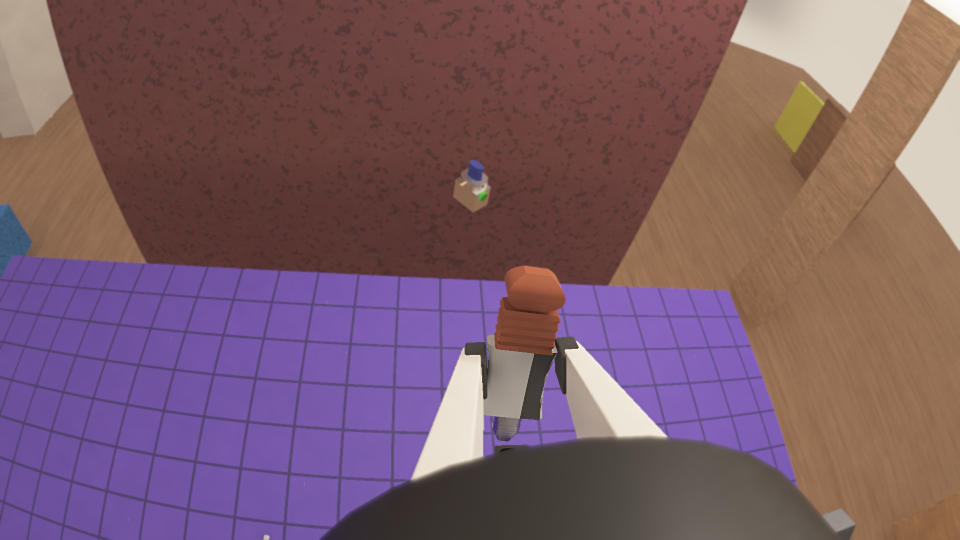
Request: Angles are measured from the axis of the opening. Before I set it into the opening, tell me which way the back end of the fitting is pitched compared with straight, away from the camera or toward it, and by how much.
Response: Away from the camera by 10°
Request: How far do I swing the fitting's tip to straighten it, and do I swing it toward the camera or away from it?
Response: 10°, away from the camera
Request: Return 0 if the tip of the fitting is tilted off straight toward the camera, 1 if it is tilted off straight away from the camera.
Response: 0
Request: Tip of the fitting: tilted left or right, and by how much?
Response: Left by 8°
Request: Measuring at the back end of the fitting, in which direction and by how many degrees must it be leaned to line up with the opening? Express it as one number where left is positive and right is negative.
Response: +8°
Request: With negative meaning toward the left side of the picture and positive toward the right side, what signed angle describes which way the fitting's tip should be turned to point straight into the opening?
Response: +8°
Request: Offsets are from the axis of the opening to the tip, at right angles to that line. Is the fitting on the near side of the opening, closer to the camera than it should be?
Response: No
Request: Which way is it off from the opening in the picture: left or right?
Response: Left
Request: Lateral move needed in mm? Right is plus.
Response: 4.0 mm
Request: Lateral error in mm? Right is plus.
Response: -4.0 mm
